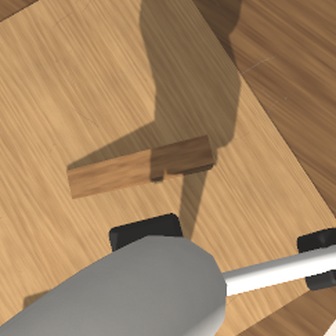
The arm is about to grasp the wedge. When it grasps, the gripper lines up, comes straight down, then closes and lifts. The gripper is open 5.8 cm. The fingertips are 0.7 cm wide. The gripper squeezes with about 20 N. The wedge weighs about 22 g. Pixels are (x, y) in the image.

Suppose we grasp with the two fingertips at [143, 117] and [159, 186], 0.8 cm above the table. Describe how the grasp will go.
It's held firmly, and lifts cleanly.
